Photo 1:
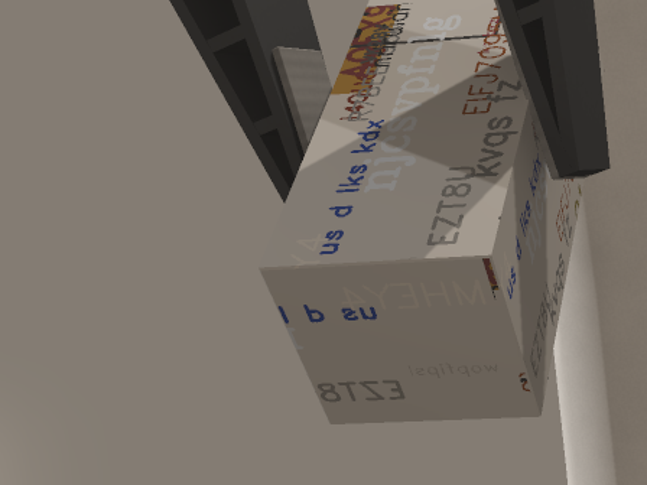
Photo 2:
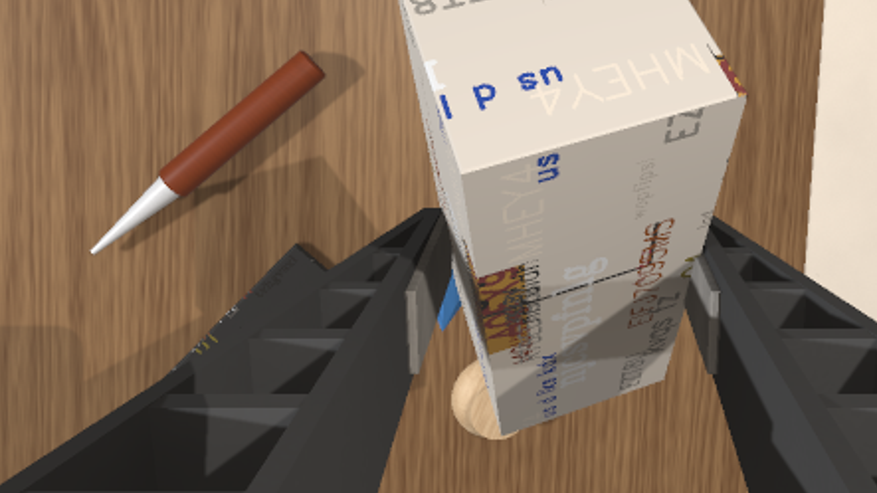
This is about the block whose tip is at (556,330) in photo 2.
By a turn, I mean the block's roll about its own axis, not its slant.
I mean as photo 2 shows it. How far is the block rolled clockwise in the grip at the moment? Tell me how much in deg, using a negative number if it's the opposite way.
-19.4
